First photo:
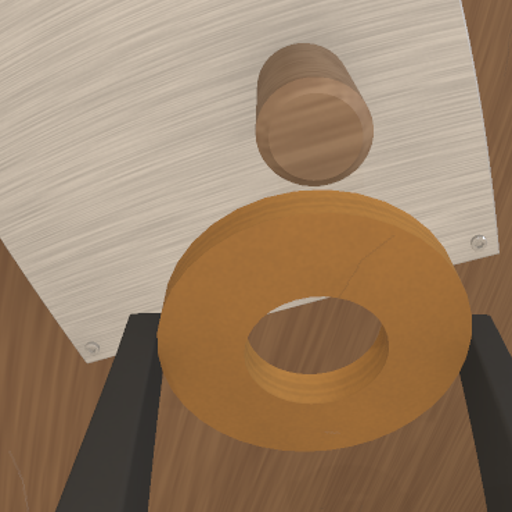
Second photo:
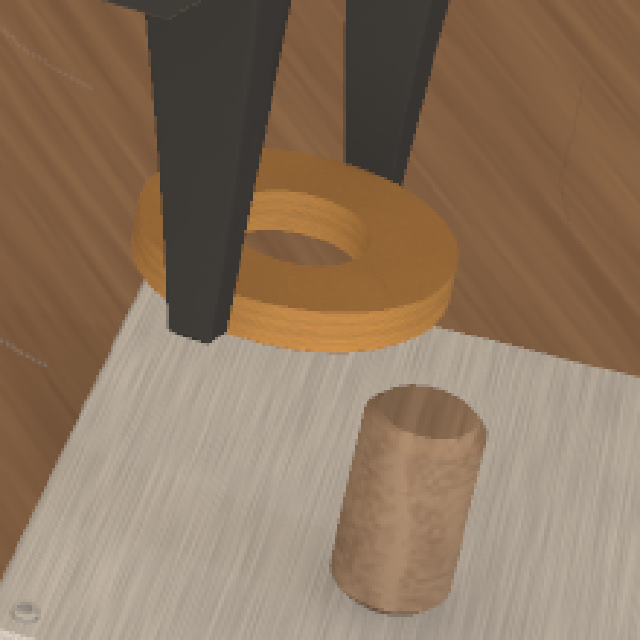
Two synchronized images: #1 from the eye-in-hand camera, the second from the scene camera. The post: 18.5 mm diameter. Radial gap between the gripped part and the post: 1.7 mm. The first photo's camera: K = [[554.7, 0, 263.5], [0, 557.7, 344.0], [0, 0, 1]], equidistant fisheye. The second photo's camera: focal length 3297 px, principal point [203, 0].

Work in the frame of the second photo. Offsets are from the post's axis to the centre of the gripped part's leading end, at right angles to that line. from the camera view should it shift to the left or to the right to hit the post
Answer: to the right
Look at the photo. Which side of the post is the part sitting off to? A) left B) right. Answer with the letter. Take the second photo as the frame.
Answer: A
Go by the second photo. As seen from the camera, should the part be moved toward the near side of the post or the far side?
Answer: near
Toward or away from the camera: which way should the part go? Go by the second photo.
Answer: Toward the camera
